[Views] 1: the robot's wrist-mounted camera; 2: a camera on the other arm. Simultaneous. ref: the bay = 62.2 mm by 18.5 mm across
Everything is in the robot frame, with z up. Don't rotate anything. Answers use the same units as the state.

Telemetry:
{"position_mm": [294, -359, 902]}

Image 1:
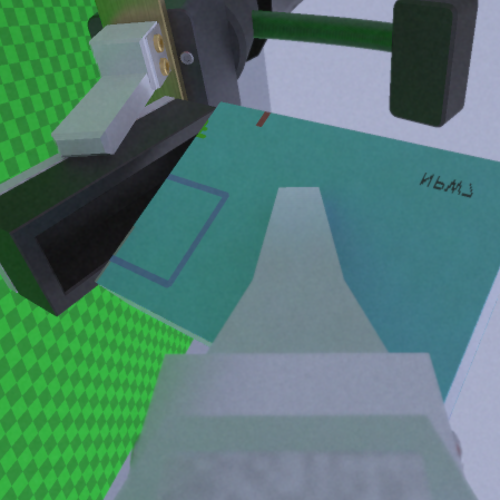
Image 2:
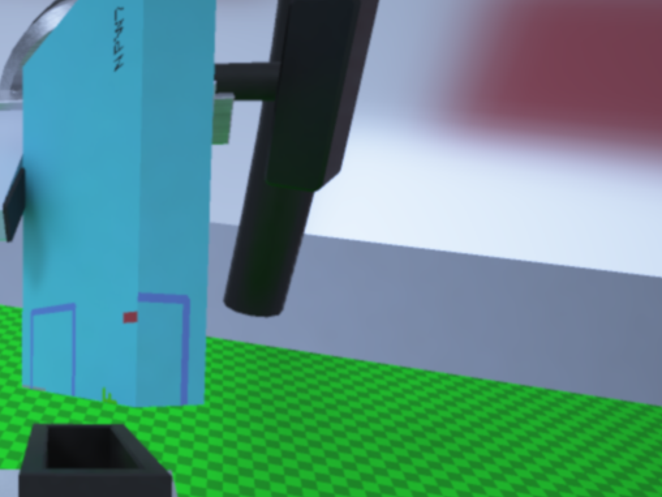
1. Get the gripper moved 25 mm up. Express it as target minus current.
[0, 0, 25]
